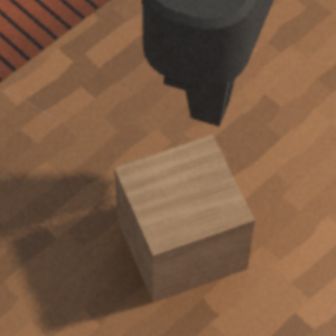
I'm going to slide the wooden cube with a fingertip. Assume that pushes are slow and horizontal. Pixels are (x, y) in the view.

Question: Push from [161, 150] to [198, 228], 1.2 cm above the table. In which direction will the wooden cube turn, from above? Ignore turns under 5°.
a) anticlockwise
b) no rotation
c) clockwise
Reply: c
